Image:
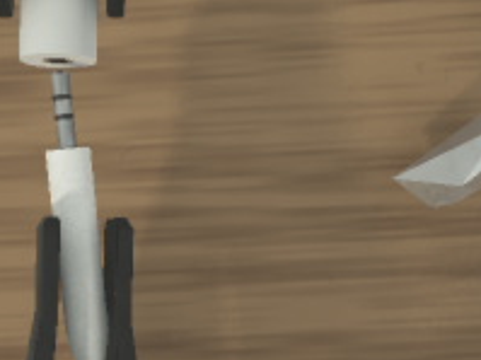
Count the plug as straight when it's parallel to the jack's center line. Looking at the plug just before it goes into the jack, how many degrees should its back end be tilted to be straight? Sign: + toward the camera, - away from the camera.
+4.1°

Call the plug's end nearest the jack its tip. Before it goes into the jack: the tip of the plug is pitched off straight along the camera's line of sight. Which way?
Toward the lens

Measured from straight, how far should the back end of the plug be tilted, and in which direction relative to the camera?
4.1°, toward the camera

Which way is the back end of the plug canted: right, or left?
It's canted right.

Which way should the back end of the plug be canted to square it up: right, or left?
It should be canted left.

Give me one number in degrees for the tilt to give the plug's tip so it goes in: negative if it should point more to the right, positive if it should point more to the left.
-7.6°
